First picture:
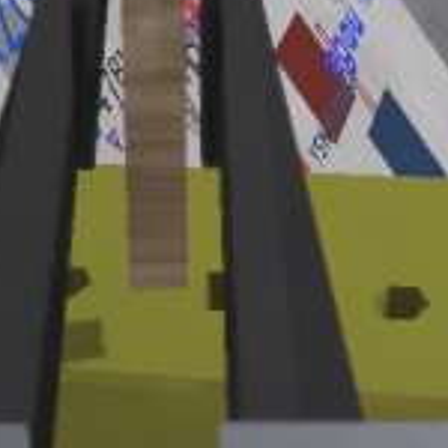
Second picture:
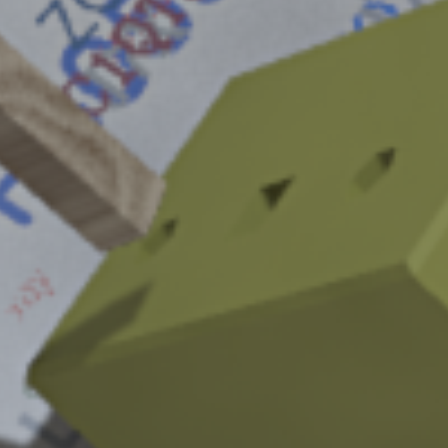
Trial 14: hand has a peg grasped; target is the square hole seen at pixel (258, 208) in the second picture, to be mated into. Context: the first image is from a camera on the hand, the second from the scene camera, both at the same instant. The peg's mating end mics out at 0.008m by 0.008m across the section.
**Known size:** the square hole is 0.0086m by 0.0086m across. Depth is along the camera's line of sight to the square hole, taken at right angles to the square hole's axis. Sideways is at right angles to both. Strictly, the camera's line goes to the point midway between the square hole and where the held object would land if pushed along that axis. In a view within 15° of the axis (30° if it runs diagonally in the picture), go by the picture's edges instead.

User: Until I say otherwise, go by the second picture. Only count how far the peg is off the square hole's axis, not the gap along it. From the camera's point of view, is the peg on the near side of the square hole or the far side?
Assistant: The far side.
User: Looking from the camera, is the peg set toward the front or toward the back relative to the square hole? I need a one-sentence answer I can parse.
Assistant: It is set toward the back.
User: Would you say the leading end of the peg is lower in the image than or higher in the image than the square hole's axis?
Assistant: lower
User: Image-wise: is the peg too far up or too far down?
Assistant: Too far down
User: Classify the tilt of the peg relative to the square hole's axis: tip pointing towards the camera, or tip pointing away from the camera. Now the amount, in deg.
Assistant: 9.5° away
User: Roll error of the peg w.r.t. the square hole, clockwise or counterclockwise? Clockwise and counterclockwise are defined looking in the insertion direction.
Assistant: counterclockwise
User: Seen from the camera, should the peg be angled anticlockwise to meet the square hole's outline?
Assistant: No
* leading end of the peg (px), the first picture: [158, 271]
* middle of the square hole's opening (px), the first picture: [228, 291]
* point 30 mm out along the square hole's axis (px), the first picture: [205, 109]
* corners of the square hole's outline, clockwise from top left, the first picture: [206, 271], [263, 274], [251, 313], [192, 309]
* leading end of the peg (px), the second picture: [135, 220]
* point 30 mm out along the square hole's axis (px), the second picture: [78, 39]
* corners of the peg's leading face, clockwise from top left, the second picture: [123, 203], [169, 185], [148, 237], [102, 255]
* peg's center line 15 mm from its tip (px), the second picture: [48, 143]
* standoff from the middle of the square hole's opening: 9.4 mm
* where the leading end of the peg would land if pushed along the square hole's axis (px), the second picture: [191, 272]
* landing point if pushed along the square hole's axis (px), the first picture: [167, 327]
